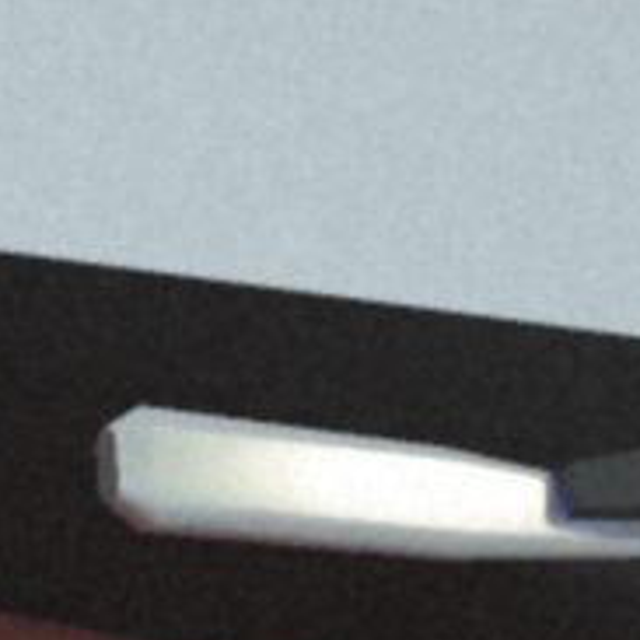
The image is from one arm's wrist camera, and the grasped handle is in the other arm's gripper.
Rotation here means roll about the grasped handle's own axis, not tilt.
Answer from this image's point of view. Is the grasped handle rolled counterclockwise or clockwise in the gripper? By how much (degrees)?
15 degrees clockwise
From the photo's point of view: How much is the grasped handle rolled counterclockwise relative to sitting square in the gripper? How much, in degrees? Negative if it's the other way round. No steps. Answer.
-15
